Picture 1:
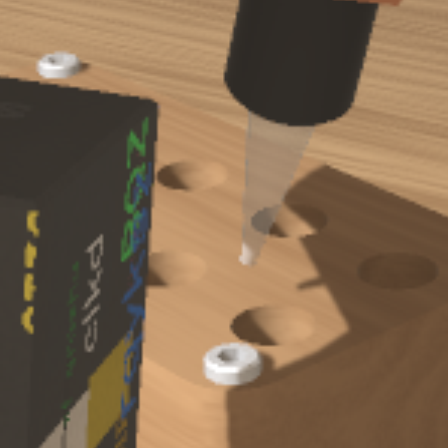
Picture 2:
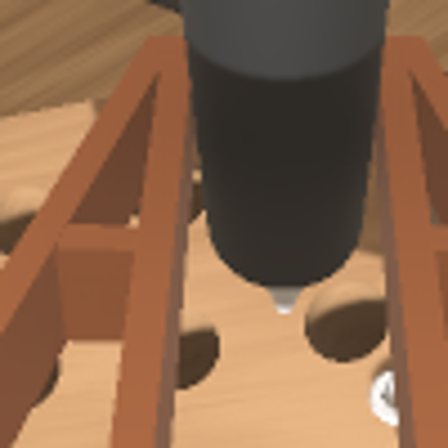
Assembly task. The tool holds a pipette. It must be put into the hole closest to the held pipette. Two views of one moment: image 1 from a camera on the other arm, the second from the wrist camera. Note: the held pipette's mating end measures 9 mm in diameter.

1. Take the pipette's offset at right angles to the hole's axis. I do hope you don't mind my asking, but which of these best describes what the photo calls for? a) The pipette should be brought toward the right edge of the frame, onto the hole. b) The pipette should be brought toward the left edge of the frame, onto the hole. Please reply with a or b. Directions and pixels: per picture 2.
a

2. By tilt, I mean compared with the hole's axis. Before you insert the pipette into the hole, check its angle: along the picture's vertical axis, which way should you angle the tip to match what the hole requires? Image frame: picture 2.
Up

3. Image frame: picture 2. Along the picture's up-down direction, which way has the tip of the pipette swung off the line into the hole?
Downward

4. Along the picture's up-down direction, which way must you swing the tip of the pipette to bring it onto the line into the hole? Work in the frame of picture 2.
Upward

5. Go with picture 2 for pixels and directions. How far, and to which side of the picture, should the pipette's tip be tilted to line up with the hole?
18° to the right
